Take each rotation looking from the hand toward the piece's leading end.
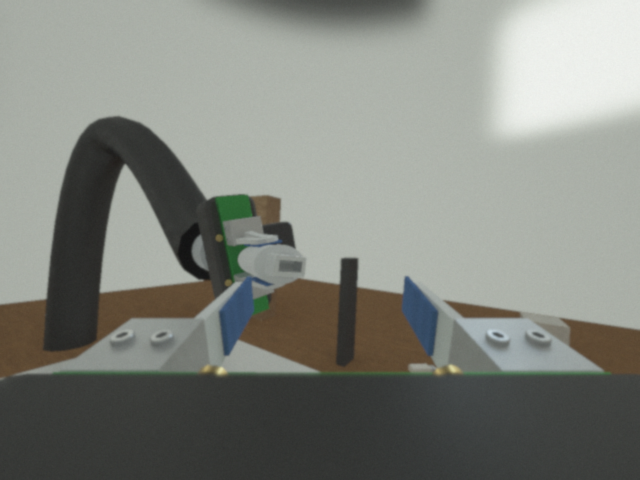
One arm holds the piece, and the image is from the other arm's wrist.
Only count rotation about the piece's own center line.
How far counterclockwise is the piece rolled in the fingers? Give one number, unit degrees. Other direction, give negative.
18
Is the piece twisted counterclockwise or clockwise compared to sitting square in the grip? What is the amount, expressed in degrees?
18° counterclockwise
